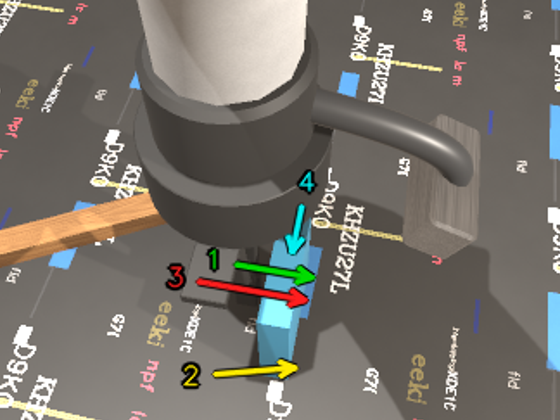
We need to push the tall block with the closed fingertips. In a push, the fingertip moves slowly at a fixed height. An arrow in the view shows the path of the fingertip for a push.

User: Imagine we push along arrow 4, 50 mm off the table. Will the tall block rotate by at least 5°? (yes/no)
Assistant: no

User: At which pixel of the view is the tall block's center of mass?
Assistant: [285, 297]

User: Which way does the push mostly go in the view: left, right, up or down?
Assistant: down

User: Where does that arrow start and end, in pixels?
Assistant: From [301, 206] to [292, 251]
